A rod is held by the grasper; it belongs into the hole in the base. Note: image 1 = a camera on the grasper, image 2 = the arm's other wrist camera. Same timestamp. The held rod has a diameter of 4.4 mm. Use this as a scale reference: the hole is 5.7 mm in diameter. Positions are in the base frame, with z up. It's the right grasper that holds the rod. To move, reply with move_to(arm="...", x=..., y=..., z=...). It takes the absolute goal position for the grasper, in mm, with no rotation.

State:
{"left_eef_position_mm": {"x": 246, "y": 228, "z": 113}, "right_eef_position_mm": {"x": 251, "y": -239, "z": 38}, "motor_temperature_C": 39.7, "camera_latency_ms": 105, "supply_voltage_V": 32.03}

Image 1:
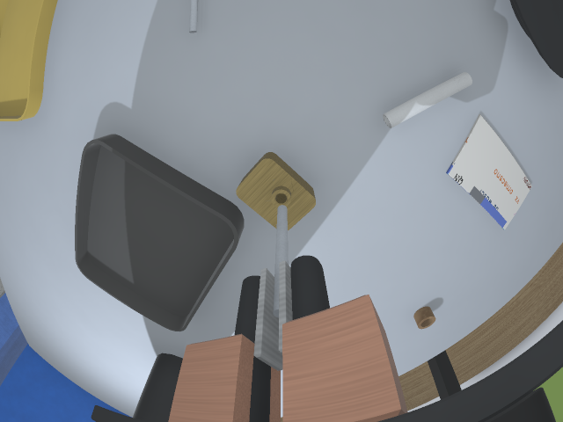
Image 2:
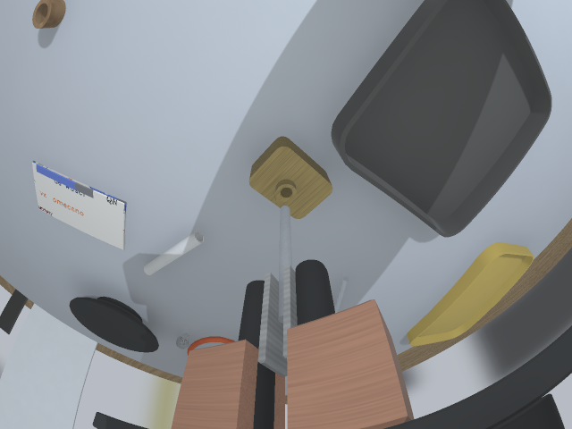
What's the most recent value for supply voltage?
32.03 V
